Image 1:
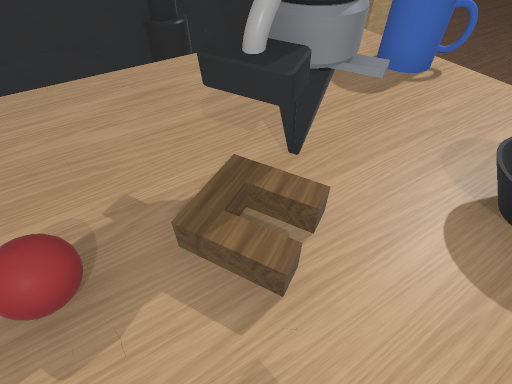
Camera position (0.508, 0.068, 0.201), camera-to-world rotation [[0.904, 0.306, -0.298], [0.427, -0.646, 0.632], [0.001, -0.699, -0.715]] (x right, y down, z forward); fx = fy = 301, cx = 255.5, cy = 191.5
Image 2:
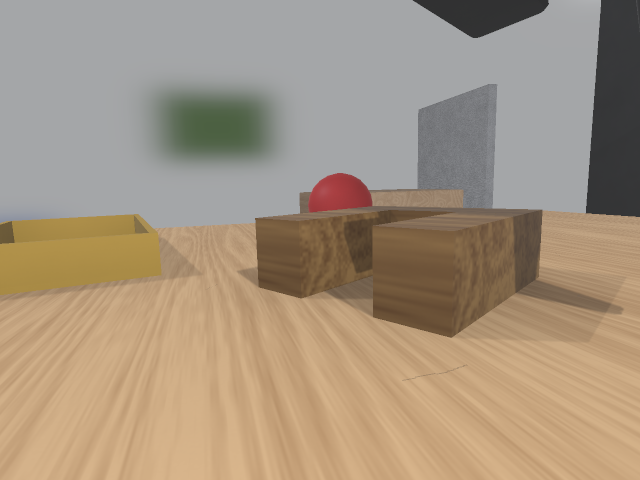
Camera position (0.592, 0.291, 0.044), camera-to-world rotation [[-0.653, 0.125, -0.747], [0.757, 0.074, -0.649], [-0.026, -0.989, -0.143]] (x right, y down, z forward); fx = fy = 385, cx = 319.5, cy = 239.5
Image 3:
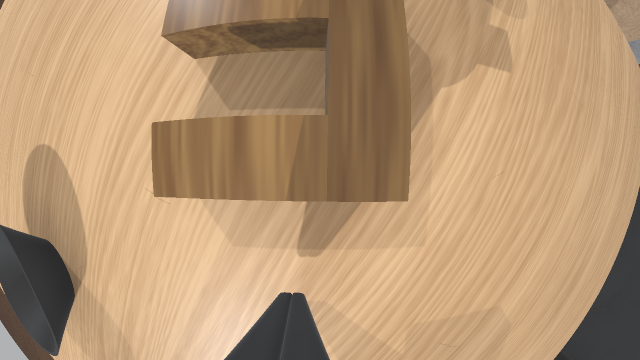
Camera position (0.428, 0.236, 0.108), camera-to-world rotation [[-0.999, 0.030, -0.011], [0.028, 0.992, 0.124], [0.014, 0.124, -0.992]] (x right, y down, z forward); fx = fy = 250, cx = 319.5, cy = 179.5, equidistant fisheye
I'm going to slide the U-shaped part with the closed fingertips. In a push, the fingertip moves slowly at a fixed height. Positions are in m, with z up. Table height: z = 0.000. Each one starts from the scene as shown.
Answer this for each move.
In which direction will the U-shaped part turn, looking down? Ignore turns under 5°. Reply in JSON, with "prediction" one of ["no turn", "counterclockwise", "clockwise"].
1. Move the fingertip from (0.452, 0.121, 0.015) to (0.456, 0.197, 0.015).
{"prediction": "counterclockwise"}
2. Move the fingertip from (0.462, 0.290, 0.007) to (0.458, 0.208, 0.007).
{"prediction": "clockwise"}
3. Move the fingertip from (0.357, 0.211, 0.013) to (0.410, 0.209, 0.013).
{"prediction": "no turn"}
